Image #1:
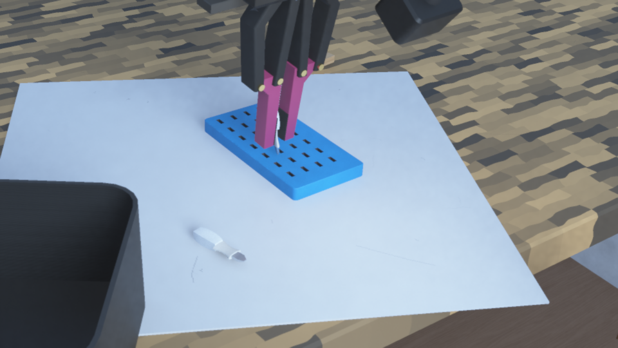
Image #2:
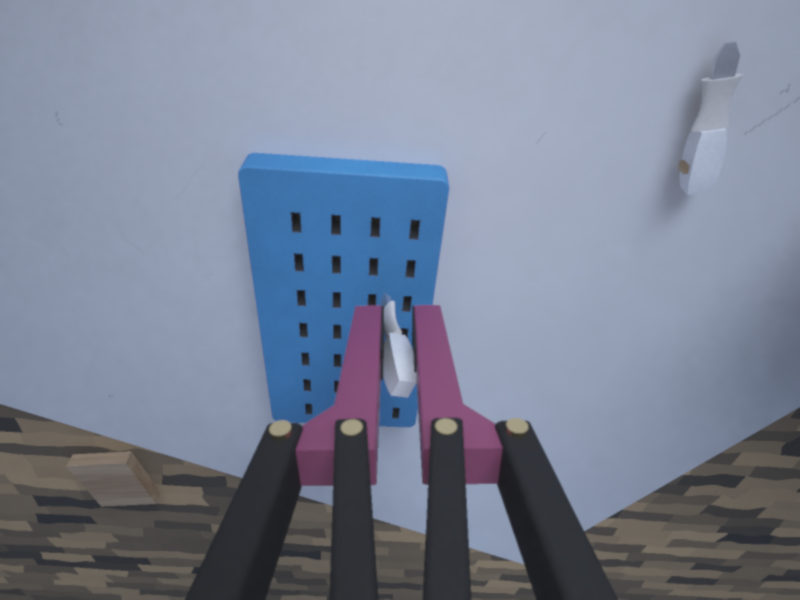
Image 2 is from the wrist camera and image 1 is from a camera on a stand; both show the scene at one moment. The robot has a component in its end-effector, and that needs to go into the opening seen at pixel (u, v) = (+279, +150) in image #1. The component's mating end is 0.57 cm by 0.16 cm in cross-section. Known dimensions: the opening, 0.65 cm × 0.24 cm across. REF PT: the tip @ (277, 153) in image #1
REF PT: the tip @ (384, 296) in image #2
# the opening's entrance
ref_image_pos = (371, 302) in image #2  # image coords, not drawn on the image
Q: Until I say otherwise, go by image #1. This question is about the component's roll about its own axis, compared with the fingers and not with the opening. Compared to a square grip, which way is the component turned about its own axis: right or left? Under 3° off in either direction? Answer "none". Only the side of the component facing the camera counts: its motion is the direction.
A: Left
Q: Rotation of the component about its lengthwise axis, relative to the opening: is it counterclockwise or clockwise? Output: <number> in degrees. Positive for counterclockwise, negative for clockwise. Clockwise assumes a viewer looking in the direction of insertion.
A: -17
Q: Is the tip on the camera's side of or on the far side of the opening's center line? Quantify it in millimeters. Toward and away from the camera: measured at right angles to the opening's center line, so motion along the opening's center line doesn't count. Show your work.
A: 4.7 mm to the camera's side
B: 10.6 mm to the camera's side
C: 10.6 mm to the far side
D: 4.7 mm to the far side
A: Image #1: tip at (277, 153), opening at (279, 150)
Image #2: tip at (384, 296), opening at (371, 302)
Let g be the gap along the axis, d the offset away from image #1's camera, and s the offset to the right in image #1
s ≈ -1.4 mm
In image #1 it looks -2.2 mm out along the axis: 0.86 g + 0.5 d = -2.2
In image #2 it looks 3.9 mm across the axis (right is positive): -0.58 d - 0.82 s = 3.9
Solving: g = 0.2 mm, d = -4.7 mm
Answer: A
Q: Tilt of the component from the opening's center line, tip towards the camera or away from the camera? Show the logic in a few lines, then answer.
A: If it were straight, the component would be seen about 60° from end-on
It's seen about 55° from end-on
Its tail end leans 60 - 55 = 5° towards the camera, so its tip points away from the camera
Answer: Away
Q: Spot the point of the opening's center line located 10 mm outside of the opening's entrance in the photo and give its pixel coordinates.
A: (279, 138)
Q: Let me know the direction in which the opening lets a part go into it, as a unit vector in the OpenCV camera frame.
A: [-0.05, 0.85, 0.52]
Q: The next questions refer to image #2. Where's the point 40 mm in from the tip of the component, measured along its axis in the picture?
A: (403, 387)
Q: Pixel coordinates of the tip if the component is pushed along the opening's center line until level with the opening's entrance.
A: (384, 295)
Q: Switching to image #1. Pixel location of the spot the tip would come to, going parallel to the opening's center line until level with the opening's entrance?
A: (277, 154)
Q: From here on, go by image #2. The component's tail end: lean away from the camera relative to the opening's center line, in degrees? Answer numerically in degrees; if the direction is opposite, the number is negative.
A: 0
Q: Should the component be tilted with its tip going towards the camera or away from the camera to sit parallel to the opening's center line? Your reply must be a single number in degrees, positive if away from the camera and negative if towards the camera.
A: 0
